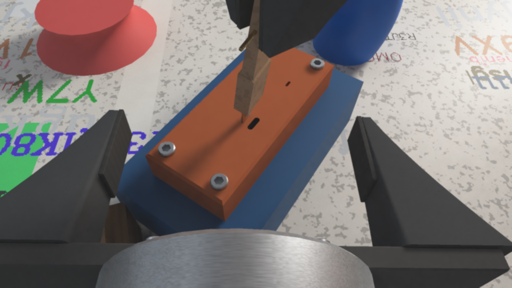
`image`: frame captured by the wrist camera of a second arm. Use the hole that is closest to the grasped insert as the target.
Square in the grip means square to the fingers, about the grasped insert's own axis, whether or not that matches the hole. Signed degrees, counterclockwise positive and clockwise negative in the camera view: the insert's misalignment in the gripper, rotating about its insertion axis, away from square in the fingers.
27°
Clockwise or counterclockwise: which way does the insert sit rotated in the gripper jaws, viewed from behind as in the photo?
Counterclockwise
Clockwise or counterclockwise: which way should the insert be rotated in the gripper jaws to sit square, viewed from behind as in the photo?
Clockwise
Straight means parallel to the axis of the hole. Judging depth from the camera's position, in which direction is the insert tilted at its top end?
Toward the camera's position
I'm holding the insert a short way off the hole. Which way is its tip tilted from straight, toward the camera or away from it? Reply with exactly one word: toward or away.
away
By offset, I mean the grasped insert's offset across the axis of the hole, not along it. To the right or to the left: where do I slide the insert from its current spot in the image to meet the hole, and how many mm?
To the right, 3.1 mm
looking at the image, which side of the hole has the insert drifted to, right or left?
left
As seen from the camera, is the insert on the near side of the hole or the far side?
far
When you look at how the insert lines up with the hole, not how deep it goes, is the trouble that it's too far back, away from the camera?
Yes
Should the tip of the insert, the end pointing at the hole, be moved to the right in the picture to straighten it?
Yes
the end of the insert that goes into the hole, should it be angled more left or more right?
right
